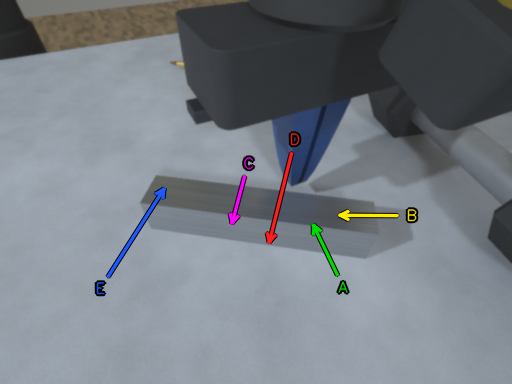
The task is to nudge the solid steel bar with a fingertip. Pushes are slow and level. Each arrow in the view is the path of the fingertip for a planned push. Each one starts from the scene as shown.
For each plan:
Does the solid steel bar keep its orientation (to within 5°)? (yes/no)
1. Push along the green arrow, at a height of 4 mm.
no
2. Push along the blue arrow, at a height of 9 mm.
no
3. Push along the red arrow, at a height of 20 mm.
no
